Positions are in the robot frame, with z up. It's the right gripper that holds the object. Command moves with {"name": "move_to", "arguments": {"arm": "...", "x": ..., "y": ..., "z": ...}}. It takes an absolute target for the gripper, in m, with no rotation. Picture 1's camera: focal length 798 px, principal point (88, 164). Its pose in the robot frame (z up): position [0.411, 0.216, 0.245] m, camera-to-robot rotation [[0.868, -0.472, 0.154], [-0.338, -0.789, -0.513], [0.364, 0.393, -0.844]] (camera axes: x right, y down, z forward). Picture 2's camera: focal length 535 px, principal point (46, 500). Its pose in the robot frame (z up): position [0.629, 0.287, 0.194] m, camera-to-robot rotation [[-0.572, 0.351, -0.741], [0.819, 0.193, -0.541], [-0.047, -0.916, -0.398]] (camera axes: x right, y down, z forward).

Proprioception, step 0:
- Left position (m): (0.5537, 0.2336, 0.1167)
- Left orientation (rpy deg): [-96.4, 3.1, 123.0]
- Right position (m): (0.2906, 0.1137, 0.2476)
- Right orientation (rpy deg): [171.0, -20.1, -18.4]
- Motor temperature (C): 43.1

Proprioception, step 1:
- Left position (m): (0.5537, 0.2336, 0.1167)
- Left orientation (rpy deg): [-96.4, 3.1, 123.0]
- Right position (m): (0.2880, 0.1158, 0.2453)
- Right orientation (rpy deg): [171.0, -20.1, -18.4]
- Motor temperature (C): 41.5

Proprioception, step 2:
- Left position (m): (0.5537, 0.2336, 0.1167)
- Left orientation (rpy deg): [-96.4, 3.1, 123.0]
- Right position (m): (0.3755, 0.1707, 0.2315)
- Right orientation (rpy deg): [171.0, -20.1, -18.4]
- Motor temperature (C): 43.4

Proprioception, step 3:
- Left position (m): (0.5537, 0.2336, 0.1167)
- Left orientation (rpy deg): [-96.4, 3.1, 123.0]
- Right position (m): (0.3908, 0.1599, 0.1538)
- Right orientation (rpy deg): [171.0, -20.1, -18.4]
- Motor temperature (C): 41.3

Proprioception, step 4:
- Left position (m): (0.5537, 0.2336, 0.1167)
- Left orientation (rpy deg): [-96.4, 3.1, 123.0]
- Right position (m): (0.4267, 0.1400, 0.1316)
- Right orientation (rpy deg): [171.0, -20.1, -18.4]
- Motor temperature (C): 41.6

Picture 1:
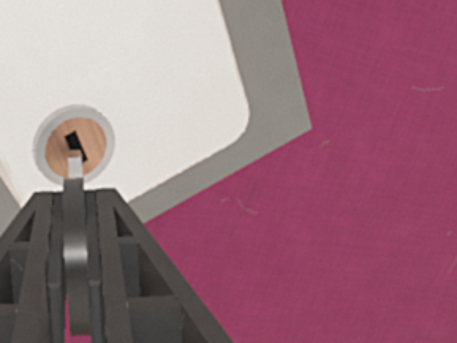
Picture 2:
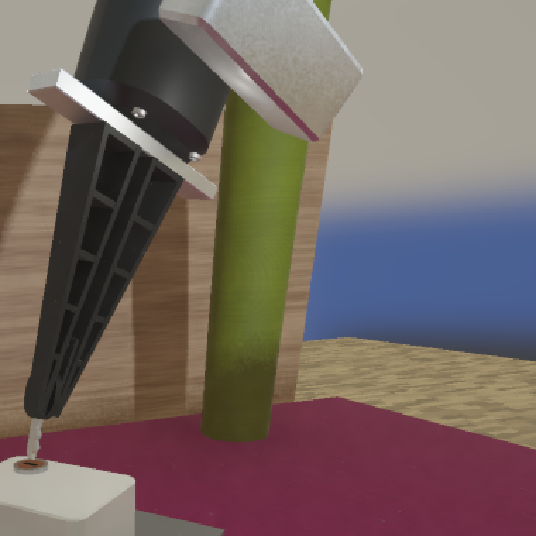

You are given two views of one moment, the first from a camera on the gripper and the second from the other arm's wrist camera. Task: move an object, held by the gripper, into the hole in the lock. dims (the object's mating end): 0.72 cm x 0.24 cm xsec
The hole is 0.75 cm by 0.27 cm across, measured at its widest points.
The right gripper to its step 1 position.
{"name": "move_to", "arguments": {"arm": "right", "x": 0.2880, "y": 0.1158, "z": 0.2453}}
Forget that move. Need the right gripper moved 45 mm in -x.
{"name": "move_to", "arguments": {"arm": "right", "x": 0.3817, "y": 0.1400, "z": 0.1316}}
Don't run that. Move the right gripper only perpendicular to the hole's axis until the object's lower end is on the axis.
{"name": "move_to", "arguments": {"arm": "right", "x": 0.4278, "y": 0.1400, "z": 0.1316}}
